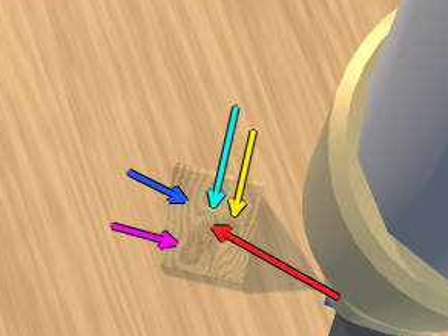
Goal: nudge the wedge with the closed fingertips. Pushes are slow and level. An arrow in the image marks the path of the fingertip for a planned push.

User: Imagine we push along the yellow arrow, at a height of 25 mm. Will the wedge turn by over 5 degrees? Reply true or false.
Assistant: true
